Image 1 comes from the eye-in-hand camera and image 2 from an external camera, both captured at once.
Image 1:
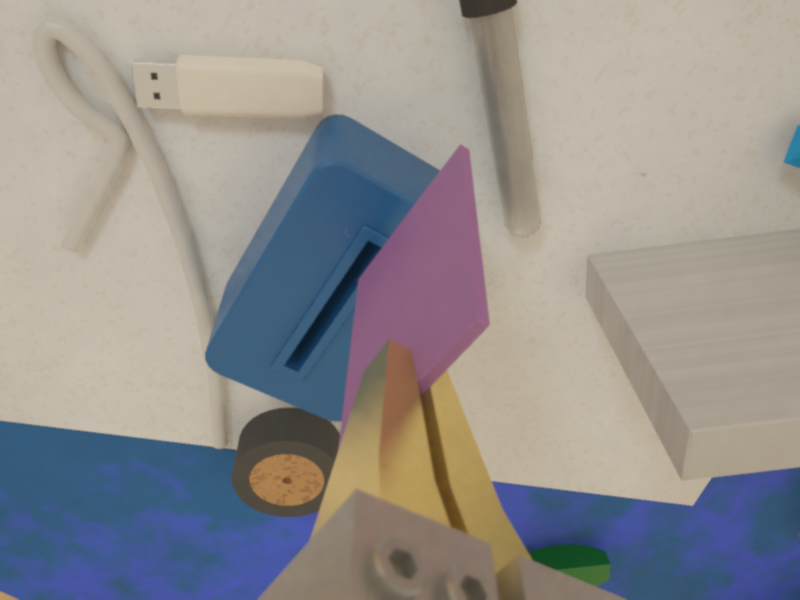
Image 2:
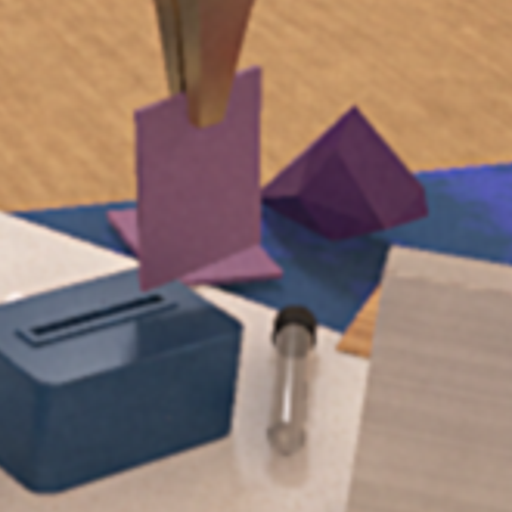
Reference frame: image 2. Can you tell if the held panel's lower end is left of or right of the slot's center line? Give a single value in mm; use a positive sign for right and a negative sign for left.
29

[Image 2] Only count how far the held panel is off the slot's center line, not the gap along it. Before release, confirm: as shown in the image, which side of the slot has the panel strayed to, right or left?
Right

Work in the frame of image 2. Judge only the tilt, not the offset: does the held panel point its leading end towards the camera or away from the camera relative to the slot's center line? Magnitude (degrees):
5 deg away

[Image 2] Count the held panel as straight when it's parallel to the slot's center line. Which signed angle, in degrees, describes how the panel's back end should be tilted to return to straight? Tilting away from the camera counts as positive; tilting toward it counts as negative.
+5°

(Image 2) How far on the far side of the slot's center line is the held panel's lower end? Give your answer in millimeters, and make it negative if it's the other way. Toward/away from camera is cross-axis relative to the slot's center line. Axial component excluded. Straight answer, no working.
23

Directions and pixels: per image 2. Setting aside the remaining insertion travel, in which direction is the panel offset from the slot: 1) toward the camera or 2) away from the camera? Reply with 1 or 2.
2

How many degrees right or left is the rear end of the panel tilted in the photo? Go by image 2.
6° left.

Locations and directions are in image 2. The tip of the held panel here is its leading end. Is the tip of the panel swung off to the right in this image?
Yes.

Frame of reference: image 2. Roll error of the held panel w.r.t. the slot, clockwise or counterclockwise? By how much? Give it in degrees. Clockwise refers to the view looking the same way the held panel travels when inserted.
0 deg

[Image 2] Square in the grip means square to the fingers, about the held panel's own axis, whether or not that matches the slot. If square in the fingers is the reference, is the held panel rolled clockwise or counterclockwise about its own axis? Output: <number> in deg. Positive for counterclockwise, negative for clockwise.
0
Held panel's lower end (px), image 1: (409, 218)
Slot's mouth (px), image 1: (330, 310)
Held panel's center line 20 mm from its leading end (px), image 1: (408, 267)
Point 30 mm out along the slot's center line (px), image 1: (326, 380)
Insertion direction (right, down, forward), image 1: [-0.05, -0.54, 0.84]
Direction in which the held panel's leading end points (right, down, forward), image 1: [0.02, -0.63, 0.78]
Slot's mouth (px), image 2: (98, 314)
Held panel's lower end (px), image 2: (200, 266)
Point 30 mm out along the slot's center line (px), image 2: (106, 223)
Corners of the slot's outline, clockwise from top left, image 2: (28, 329), (156, 294), (165, 300), (37, 336)
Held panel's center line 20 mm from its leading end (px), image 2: (200, 209)
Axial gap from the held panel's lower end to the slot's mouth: 8 mm
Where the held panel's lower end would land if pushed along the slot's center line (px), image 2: (198, 288)
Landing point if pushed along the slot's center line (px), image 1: (408, 205)
